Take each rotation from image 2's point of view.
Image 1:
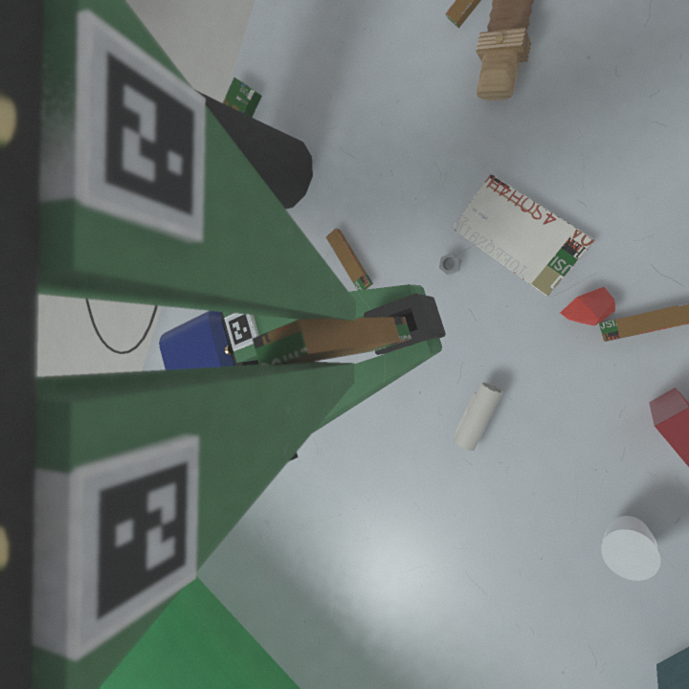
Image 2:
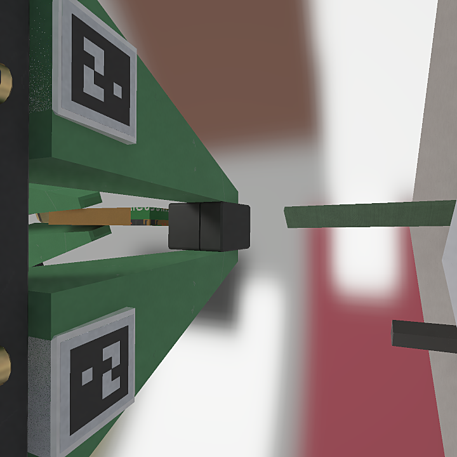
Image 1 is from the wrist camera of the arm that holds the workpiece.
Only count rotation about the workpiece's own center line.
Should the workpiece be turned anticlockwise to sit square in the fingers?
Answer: Yes
